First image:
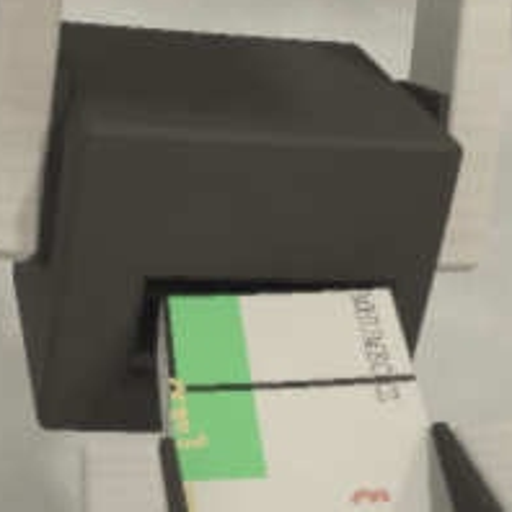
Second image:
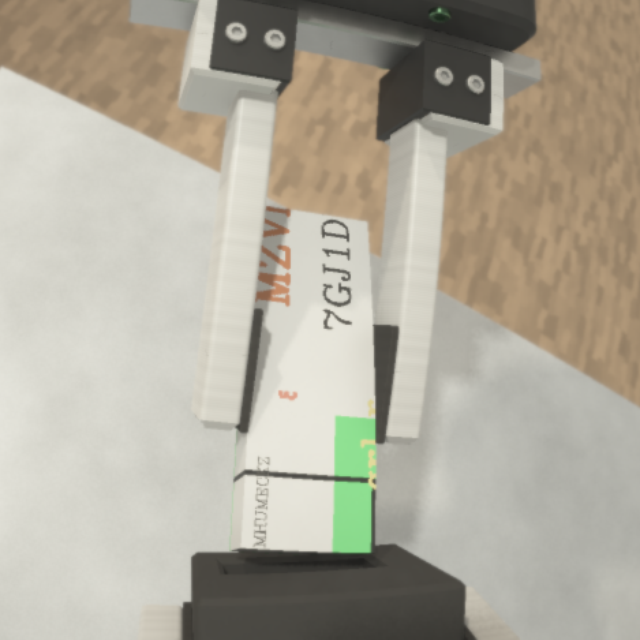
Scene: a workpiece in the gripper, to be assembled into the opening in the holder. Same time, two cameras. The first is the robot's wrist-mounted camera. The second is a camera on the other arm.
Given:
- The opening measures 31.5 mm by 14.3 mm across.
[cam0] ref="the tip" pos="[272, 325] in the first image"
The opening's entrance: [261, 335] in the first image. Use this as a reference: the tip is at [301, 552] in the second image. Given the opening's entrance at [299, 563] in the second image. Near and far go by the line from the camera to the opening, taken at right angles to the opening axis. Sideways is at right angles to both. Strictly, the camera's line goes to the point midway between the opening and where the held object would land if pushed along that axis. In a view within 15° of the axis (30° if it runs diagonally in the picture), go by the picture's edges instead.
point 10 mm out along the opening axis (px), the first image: [282, 376]
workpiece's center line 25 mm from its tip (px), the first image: [300, 480]
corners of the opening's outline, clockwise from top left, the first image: [147, 282], [388, 287], [365, 380], [130, 379]
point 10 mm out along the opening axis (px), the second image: [299, 517]
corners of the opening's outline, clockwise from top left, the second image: [221, 558], [363, 552], [381, 565], [225, 573]
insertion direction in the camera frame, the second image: [0.00, 0.98, -0.21]
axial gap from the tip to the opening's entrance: 2.9 mm
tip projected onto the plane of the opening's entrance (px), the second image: [301, 566]
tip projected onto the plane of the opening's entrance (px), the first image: [266, 313]
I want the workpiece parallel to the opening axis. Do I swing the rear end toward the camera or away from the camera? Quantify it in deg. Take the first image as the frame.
toward, 10°
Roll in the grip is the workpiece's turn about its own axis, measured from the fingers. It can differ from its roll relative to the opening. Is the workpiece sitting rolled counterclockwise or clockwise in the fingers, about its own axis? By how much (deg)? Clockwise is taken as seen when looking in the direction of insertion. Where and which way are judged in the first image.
0°
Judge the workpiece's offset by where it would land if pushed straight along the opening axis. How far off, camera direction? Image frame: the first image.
2.6 mm too close to the camera.
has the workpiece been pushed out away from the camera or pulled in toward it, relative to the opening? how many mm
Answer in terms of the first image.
pulled in toward the camera, 2.6 mm
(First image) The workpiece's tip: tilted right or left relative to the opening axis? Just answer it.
right
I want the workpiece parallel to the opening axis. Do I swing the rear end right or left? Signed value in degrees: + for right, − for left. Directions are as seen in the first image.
12
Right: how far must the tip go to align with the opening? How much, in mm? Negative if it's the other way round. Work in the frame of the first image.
-1.8
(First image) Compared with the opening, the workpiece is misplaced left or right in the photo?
Right
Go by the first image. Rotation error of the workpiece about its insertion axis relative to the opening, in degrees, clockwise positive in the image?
-8
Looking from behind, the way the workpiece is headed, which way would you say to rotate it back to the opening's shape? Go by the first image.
Clockwise.
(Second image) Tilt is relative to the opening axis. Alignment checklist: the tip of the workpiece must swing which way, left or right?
right
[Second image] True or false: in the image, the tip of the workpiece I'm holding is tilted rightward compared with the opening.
False
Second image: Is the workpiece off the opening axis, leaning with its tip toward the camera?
yes
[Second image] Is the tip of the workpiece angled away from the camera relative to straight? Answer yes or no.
no
